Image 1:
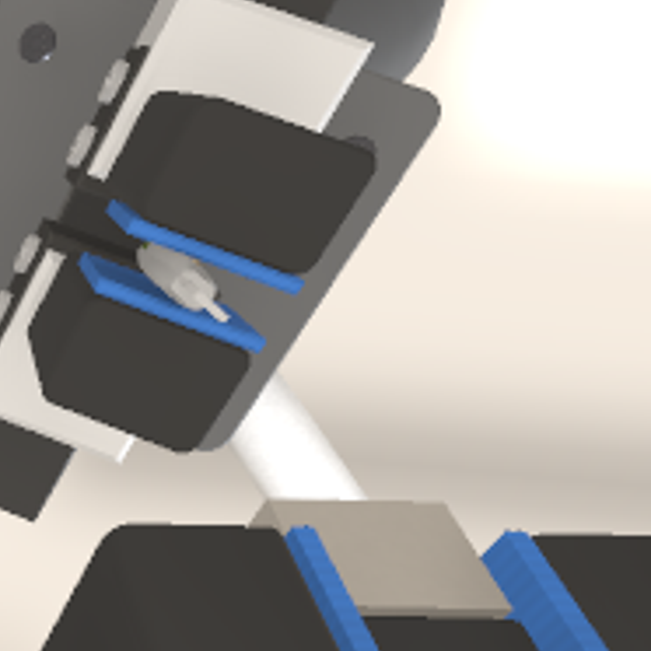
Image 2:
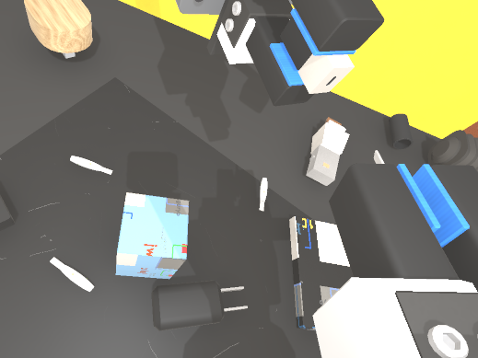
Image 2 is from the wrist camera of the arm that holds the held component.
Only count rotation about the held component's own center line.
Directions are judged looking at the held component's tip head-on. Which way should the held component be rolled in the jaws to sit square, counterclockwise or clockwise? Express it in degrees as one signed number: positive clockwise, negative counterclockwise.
-19
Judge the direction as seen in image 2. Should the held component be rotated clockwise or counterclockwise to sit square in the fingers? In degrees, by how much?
19° clockwise
